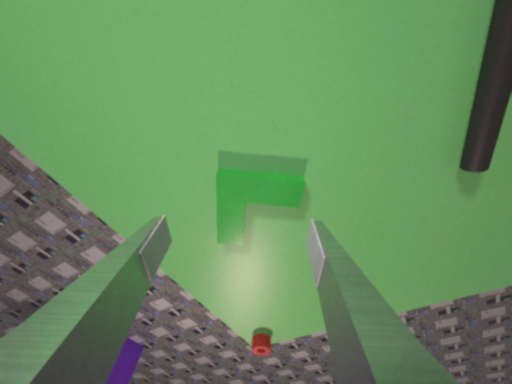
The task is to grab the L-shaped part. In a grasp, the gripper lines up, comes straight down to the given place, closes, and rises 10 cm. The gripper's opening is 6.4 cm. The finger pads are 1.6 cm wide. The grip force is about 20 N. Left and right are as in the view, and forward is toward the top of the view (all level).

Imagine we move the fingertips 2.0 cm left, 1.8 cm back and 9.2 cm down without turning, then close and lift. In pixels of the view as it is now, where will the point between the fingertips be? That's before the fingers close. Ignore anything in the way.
(227, 175)

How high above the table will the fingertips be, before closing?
0.4 cm

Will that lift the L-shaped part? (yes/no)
no

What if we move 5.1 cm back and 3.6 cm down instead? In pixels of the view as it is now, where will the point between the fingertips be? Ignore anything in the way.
(246, 250)

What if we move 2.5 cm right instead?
(292, 231)

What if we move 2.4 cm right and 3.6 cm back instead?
(284, 282)

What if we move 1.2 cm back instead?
(239, 249)

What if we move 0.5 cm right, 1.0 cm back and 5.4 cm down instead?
(254, 190)

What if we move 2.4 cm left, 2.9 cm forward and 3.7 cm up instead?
(116, 237)

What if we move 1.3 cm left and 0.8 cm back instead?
(211, 242)

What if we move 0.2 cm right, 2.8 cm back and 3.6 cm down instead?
(248, 226)
